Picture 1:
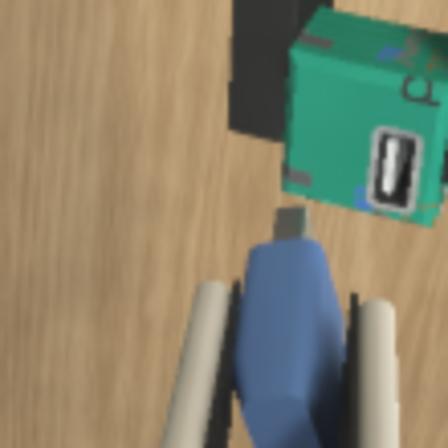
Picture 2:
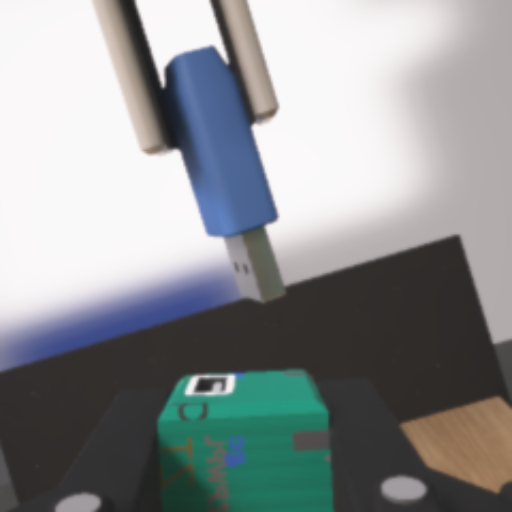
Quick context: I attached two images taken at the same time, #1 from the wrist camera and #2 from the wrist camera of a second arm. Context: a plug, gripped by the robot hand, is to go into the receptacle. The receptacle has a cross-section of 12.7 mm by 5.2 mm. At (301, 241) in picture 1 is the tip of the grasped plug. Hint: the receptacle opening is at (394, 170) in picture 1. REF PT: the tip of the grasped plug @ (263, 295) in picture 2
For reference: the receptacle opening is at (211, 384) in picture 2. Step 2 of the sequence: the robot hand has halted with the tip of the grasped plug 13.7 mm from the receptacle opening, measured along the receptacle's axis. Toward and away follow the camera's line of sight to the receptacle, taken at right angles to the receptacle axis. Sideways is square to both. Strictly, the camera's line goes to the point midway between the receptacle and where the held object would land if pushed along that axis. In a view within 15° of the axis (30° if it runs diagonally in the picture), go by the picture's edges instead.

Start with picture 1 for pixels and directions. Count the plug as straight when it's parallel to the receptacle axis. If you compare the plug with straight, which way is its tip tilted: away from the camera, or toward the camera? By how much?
Away from the camera, 11 degrees

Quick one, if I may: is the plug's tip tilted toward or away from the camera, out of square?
Away

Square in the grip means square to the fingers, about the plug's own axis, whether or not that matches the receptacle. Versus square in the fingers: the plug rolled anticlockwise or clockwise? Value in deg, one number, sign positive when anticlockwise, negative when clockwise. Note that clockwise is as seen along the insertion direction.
18

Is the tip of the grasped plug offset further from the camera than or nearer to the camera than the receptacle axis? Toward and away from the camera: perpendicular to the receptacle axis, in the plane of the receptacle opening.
further

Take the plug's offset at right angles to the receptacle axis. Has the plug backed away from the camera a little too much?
Yes

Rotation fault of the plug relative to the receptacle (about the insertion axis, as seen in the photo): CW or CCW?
CCW

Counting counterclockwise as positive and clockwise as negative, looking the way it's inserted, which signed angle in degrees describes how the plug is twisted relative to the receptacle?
18°

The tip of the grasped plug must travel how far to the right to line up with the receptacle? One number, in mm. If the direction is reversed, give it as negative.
7.3

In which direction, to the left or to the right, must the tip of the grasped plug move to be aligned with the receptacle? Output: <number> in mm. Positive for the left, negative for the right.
-7.3

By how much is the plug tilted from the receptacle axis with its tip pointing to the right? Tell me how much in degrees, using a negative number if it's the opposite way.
-12
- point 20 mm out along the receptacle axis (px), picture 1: (357, 251)
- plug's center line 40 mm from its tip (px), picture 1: (284, 425)
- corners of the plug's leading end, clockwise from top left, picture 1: (275, 208), (307, 203), (326, 273), (295, 278)
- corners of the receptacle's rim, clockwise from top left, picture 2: (198, 377), (228, 376), (225, 392), (191, 394)
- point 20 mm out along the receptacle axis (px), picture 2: (204, 262)
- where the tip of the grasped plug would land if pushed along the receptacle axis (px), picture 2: (267, 374)
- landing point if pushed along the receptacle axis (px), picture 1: (329, 188)

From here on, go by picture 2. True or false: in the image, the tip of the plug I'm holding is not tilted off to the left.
True

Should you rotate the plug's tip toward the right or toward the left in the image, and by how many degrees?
Toward the left, 15°
